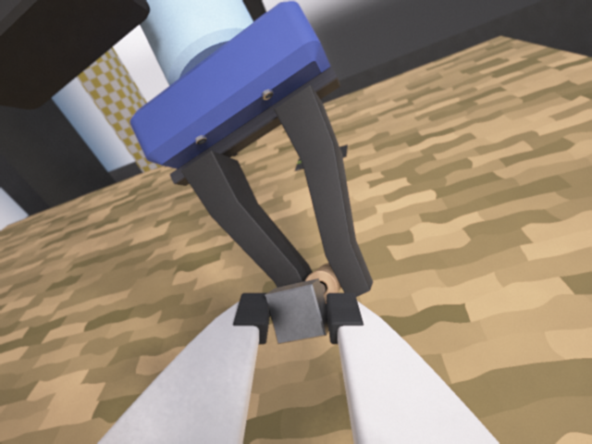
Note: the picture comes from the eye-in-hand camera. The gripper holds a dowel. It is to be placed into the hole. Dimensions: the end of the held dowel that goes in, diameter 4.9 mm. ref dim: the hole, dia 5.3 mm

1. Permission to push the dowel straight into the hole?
Yes. It's lined up and straight, so guide it straight in.
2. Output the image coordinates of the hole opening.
[320, 287]
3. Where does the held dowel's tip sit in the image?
[319, 288]
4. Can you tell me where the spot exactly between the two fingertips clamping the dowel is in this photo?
[298, 302]
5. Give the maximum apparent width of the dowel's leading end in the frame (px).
10 px
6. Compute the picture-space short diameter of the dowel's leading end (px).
10 px
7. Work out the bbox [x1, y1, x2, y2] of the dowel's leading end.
[314, 283, 324, 293]
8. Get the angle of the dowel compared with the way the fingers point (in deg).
24°
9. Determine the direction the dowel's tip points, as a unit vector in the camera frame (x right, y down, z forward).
[0.27, -0.05, 0.96]
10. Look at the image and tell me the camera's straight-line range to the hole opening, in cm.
13.5 cm
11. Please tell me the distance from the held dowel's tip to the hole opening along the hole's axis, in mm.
2.0 mm
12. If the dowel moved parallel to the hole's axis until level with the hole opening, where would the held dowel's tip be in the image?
[320, 287]
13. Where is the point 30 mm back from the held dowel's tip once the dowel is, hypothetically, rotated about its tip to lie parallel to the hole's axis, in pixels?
[298, 310]
